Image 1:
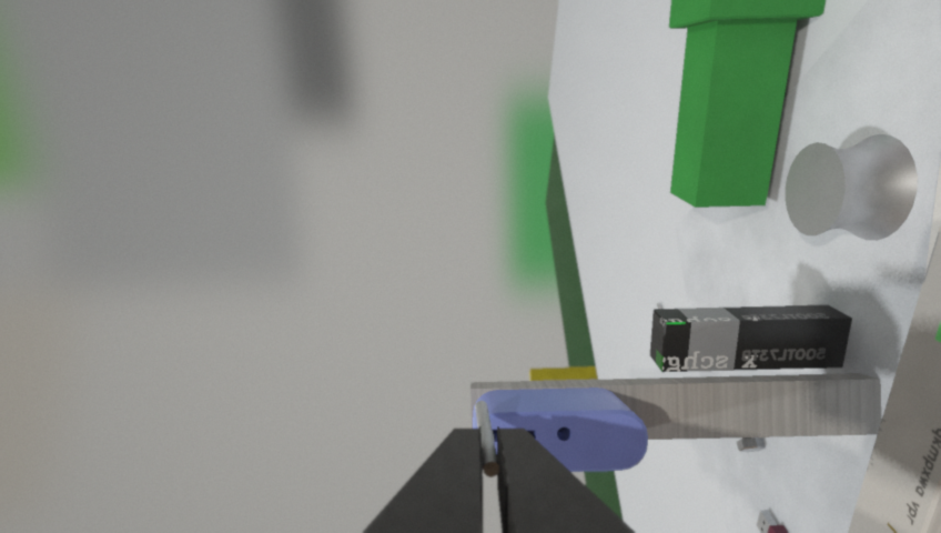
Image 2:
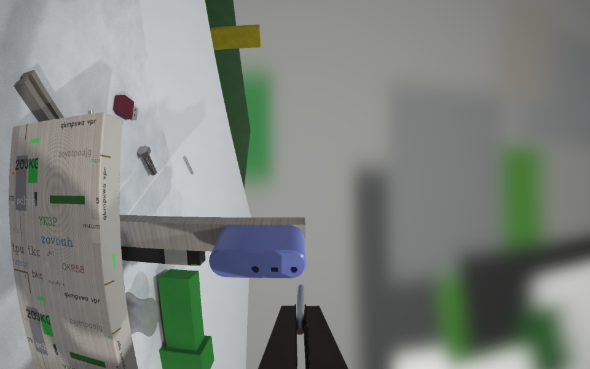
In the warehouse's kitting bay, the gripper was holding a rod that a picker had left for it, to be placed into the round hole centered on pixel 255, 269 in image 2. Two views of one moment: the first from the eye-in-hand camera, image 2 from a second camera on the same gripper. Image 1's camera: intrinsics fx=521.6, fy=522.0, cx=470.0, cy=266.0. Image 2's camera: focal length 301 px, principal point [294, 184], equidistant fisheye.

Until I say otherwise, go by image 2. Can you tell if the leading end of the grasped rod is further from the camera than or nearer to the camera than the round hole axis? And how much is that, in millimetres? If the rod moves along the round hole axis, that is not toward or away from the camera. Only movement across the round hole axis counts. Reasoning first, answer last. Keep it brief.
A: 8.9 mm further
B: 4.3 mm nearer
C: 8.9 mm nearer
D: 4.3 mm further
Image 2: tip at [301, 287], round hole at [255, 269]
Image 1: tip at [481, 406], round hole at [564, 434]
Let g be the gap along the axis, d the offset away from image 2's camera, and s the offset to the right in image 2
s ≈ 28.8 mm
In image 2 it looks 6.1 mm out along the axis: 0.58 g + 0.81 d - 0.11 s = 6.1
In image 1 it looks -19.8 mm out along the axis: 0.34 g - 0.81 d - 0.48 s = -19.8
Solving: g = 3.6 mm, d = 8.9 mm
Answer: A
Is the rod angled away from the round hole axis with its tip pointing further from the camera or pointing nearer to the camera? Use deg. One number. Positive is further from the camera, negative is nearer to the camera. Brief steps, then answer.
If it were straight, the rod would be seen about 38° from end-on
It's seen about 32° from end-on
Its tail end leans 38 - 32 = 6° nearer to the camera, so its tip points further from the camera
Answer: 6
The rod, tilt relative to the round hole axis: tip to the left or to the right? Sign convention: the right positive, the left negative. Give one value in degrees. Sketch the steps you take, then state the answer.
Tip at [301, 287]
30 mm back along its center line: [300, 316]
If it were straight, that would be at [302, 320]
The difference has a component of 2.9 px to the left
At about 1.87 px/mm, that's 2.9 / 1.87 = 1.6 mm
Its tail end leans asin(1.6 / 30) = 3° that way, so its tip points to the right
Answer: 3
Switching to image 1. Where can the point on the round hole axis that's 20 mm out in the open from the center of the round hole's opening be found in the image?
[575, 455]
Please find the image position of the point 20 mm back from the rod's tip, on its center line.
[485, 431]
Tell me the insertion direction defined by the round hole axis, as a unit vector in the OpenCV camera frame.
[0.01, 0.00, 1.00]
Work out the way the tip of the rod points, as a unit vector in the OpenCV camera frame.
[-0.04, -0.11, 0.99]
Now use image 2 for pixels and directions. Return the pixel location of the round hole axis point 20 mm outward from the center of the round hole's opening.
[251, 289]
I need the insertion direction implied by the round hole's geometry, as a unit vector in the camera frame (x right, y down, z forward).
[-0.01, -0.32, 0.95]
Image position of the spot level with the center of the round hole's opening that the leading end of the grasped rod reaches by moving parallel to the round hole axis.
[300, 283]
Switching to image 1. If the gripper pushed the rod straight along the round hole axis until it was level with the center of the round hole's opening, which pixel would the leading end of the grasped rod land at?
[481, 403]
